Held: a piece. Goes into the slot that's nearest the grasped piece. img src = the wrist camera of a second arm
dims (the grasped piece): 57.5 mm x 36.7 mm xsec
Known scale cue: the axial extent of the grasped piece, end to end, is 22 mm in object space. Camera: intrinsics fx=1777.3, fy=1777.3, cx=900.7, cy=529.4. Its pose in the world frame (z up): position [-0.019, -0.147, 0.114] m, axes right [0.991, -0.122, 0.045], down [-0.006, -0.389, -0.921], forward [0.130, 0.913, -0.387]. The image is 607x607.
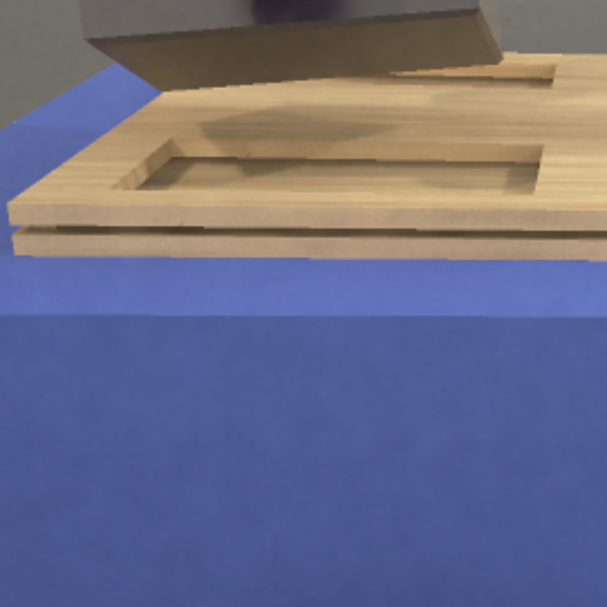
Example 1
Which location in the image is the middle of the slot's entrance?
(343, 165)
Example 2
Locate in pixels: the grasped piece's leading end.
(310, 56)
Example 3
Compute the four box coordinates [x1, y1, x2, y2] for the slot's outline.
[107, 138, 544, 195]
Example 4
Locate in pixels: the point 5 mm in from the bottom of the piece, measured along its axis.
(306, 24)
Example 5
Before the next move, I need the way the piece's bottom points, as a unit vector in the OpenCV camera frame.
[0.11, 0.99, 0.06]
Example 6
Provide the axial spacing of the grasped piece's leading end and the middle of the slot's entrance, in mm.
15.2
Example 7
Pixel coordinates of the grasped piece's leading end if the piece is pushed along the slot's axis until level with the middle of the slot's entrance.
(318, 151)
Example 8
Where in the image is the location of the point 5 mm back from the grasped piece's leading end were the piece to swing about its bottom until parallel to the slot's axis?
(307, 23)
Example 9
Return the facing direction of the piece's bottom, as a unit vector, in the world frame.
[0.11, -0.34, -0.93]
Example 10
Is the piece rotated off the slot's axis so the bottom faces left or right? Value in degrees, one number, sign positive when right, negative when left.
3
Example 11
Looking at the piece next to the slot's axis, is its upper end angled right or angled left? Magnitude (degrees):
3° left
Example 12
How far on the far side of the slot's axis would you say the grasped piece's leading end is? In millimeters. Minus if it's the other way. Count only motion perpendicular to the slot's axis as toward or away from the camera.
11.3
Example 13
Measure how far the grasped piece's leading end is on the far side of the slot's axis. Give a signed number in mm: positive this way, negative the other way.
11.3
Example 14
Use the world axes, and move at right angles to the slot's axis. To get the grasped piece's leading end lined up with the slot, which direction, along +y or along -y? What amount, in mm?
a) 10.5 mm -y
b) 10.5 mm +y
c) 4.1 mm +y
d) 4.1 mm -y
a
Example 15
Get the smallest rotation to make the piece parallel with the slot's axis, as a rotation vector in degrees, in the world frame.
[20, 6, 0]
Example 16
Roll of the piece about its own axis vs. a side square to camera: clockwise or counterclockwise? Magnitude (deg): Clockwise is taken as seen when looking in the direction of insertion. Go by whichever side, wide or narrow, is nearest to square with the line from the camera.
10° clockwise
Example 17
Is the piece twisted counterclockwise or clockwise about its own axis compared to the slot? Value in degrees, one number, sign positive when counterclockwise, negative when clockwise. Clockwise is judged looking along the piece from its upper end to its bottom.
-1
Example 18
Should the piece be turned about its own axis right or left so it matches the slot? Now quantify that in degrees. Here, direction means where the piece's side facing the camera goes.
1° right
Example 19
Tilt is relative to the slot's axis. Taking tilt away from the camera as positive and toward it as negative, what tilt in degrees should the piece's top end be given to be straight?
-21°
